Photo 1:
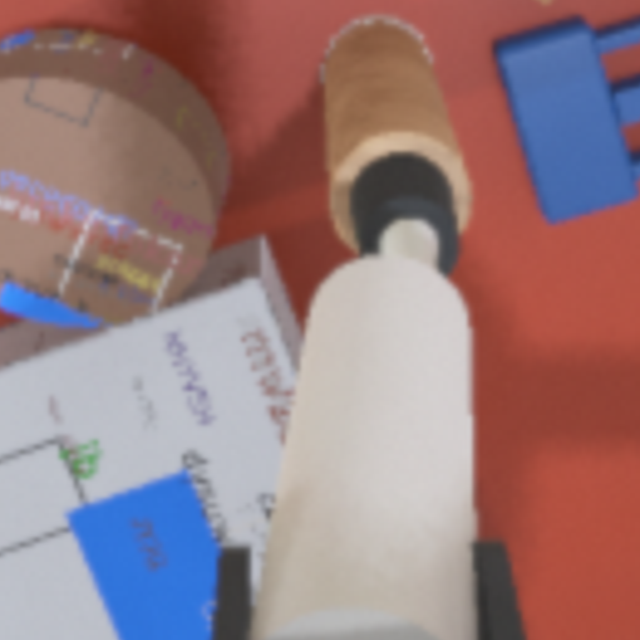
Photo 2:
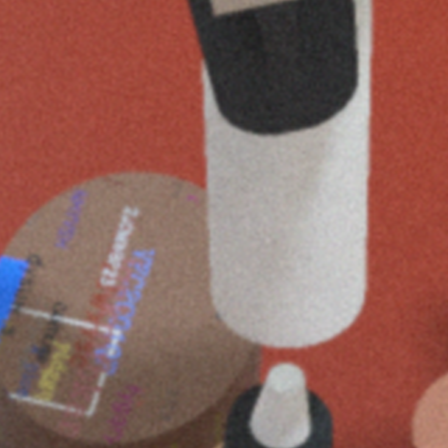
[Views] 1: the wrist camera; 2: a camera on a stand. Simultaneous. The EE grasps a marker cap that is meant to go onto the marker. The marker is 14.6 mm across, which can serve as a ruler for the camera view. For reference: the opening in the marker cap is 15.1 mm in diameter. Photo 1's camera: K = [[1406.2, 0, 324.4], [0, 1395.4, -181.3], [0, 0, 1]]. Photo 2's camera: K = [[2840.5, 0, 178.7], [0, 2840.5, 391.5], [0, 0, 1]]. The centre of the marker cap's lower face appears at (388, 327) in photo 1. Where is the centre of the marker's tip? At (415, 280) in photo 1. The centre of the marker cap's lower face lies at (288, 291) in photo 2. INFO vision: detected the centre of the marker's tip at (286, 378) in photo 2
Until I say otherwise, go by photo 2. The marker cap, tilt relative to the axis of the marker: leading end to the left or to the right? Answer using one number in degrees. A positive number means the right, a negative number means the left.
5
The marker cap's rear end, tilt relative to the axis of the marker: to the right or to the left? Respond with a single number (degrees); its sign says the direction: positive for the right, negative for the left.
-5
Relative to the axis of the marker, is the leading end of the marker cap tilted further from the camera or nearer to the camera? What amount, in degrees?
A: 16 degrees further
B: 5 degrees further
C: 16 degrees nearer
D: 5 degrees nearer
D
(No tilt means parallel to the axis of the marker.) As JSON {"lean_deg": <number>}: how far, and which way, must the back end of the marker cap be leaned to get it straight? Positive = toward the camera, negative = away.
{"lean_deg": 5}
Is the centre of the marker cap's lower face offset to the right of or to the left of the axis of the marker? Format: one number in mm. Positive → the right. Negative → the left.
-1
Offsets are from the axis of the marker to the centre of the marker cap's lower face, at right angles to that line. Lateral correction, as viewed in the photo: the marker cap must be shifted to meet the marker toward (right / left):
Right
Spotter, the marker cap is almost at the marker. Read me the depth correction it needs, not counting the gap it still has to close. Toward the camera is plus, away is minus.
+4 mm
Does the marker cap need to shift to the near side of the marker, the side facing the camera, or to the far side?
near
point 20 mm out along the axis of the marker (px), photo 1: (430, 362)
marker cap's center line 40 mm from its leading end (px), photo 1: (368, 578)
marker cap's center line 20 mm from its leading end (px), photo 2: (287, 171)
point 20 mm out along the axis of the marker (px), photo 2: (298, 278)
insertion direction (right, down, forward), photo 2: [-0.04, 0.57, 0.82]
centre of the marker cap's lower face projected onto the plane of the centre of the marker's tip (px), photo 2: (281, 351)
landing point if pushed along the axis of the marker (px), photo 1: (382, 280)
